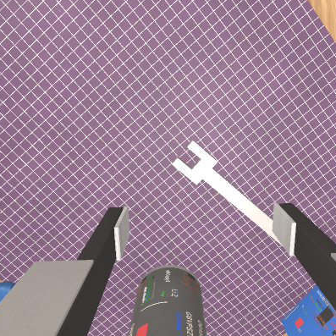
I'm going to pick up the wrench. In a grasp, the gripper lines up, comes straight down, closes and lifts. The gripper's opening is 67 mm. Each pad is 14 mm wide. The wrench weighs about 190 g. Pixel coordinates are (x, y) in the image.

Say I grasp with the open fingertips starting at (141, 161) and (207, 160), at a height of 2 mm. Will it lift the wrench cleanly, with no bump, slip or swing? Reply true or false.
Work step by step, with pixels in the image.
Way in: a finger hits the wrench at (209, 167).
Answer: false
